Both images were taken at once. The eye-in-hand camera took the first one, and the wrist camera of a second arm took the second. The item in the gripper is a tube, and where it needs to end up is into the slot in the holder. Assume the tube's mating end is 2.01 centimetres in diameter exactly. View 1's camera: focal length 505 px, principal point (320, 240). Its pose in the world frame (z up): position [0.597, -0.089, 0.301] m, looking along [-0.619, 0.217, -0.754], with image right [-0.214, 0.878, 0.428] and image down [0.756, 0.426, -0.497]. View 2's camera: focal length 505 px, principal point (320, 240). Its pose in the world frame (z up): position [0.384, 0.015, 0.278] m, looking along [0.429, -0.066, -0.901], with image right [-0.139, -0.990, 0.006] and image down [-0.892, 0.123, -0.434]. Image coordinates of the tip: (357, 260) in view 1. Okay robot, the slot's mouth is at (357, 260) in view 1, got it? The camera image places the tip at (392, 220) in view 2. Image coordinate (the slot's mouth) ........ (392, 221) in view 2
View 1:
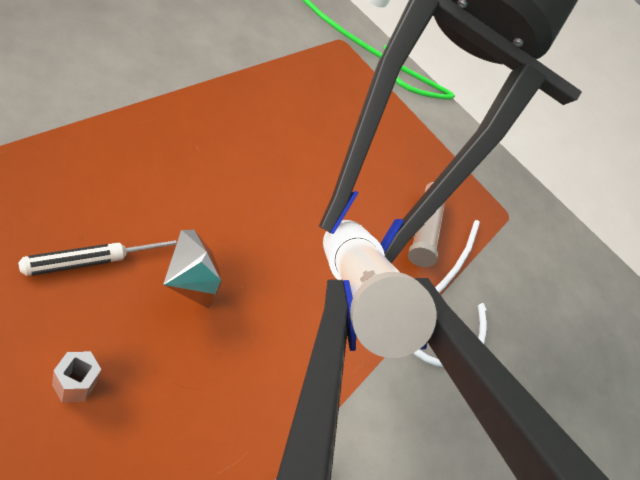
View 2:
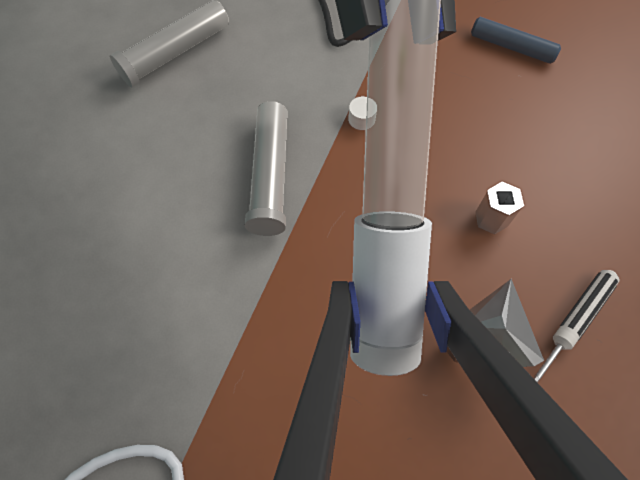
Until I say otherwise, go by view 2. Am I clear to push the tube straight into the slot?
Yes. It's lined up and straight, so guide it straight in.
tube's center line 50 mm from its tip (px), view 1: (374, 286)
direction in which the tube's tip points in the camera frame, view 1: [-0.05, -0.15, 0.99]
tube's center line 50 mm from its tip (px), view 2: (401, 60)
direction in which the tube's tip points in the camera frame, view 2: [-0.01, 0.95, 0.31]
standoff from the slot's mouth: 0 mm
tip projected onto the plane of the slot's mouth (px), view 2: (392, 221)
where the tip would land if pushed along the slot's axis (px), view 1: (357, 260)
